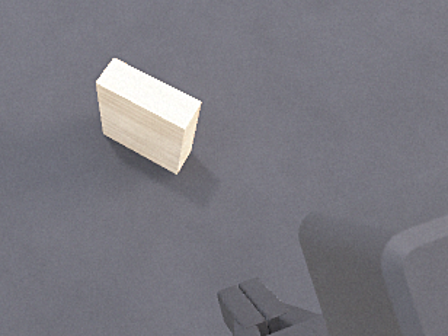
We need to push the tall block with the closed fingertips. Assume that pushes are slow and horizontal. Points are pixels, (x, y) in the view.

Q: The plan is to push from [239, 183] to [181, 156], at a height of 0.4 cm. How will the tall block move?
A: It slides along with almost no turn.
